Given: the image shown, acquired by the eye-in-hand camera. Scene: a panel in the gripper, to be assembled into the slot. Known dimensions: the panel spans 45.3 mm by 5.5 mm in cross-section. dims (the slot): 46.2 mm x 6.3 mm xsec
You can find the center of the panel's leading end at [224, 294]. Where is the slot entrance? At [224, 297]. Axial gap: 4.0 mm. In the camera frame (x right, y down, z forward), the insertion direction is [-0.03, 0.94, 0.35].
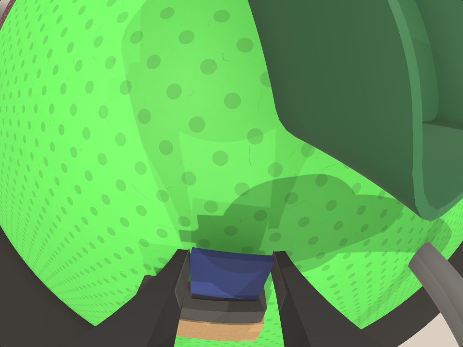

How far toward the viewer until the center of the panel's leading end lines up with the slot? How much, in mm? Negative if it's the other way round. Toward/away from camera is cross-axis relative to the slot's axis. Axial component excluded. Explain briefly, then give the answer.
Leading end at [224, 294], slot at [224, 297]
Gap along the axis ≈ 4.0 mm
Pushed straight in, it lands at [224, 297]
Its miss has a component of 0.2 px toward the viewer
Scale that way ≈ 1.15 px/mm
Offset = 0.2 / 1.15 = 0.2 mm
So: -0.2

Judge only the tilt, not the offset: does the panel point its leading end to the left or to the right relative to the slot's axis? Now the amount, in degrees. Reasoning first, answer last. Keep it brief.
Leading end at [224, 294]
30 mm back along its center line: [230, 269]
If it were straight, that would be at [224, 268]
The difference has a component of 6.0 px to the right
At about 1.75 px/mm, that's 6.0 / 1.75 = 3.4 mm
Its back end leans asin(3.4 / 30) = 7° that way, so its leading end points to the left
So: Left, 7 deg

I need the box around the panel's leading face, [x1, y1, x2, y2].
[190, 287, 257, 299]

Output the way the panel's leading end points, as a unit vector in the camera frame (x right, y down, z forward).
[-0.14, 0.93, 0.34]

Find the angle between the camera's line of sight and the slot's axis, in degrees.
30 deg
